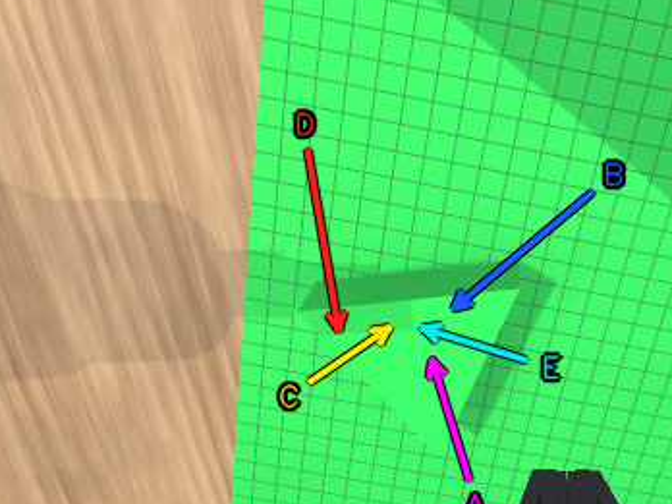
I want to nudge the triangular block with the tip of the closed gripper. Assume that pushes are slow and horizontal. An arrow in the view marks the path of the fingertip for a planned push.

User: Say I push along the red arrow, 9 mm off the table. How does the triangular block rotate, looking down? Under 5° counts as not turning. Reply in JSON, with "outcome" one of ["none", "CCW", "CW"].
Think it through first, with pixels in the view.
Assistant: The push goes from (307, 150) to (338, 329).
In the view, it goes mostly down.
The center of mass is at (423, 338).
The push's line passes left of the center of mass.
Pushing down, left of the center of mass, turns it counterclockwise.
Answer: {"outcome": "CCW"}
